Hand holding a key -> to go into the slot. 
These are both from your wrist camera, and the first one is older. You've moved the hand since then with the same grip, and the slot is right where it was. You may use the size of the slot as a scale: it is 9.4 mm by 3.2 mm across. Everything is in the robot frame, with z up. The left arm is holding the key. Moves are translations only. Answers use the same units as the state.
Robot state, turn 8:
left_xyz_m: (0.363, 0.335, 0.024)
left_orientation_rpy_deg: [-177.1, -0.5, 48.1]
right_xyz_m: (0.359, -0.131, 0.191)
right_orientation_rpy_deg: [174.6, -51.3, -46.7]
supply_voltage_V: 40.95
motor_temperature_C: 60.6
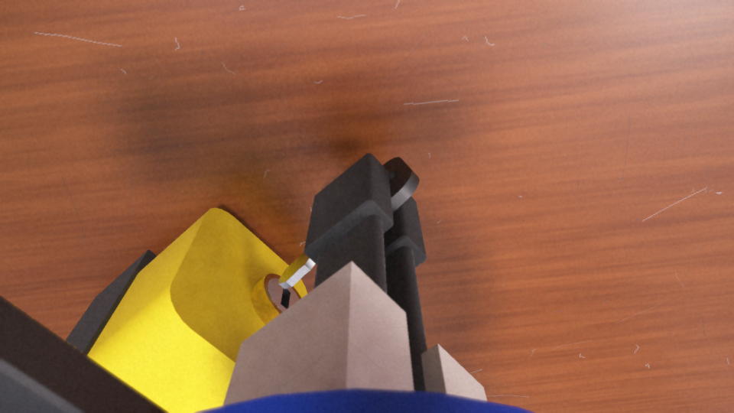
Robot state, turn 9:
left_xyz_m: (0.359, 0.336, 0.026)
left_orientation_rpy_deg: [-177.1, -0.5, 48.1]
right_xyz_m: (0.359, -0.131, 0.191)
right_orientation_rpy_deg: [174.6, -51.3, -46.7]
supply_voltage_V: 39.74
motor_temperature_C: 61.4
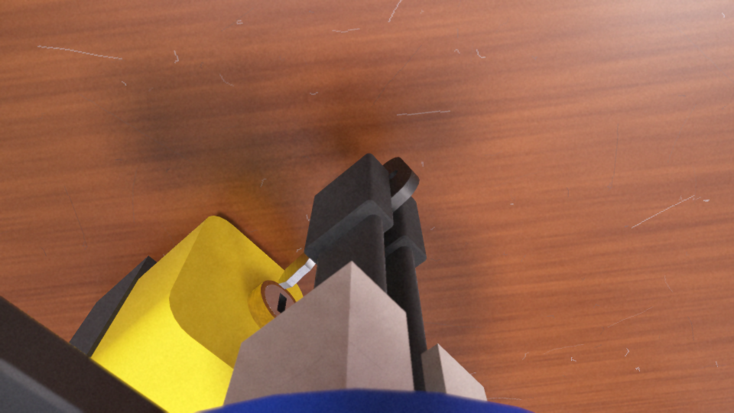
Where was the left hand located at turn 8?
(0.363, 0.335, 0.024)

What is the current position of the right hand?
(0.359, -0.131, 0.191)
